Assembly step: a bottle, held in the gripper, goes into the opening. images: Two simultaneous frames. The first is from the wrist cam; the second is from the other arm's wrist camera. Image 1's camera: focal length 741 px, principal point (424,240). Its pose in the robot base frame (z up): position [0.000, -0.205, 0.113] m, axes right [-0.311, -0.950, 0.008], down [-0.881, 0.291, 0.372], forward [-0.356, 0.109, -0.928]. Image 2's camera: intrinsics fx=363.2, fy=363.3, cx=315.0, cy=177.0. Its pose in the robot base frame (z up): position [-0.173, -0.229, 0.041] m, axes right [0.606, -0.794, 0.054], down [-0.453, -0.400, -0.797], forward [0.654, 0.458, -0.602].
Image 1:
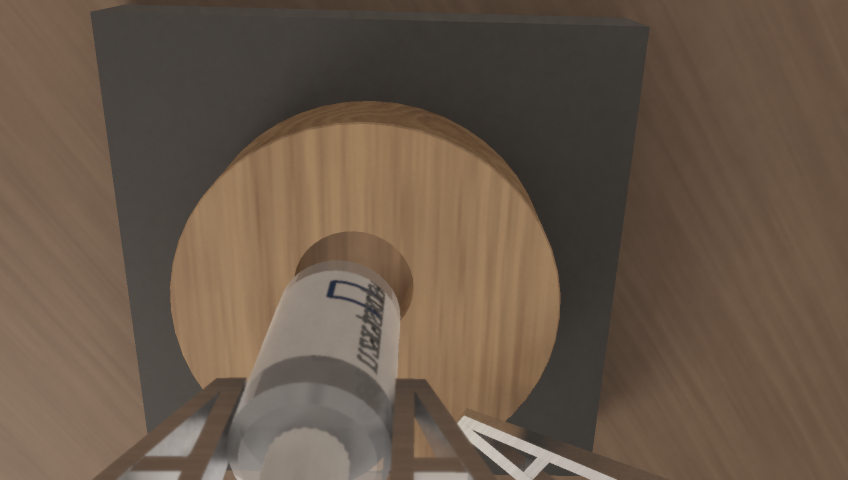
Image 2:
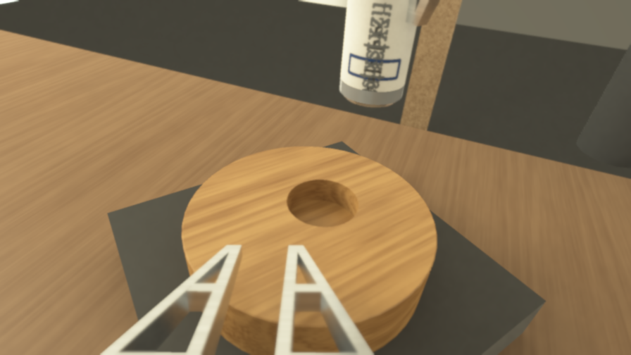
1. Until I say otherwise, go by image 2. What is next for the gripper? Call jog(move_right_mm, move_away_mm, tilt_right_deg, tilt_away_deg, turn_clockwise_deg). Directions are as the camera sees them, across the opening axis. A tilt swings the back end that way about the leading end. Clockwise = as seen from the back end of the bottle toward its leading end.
jog(-13.6, -9.9, 0, 0, 0)
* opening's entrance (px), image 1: (353,287)
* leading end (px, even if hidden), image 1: (340,310)
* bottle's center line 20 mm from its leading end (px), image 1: (328,365)
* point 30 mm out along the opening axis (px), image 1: (342,345)
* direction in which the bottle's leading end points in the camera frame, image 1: [0.00, -0.37, 0.93]
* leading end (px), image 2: (369,96)
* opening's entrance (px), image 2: (322,201)
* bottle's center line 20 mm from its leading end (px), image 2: (378,41)
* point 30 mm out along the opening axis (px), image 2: (327,141)
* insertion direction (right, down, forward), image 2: [-0.05, 0.80, 0.60]
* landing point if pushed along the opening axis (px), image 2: (355,191)
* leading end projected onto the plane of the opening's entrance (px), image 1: (358,226)
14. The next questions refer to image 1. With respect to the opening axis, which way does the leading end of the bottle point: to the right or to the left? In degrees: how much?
0.2° right
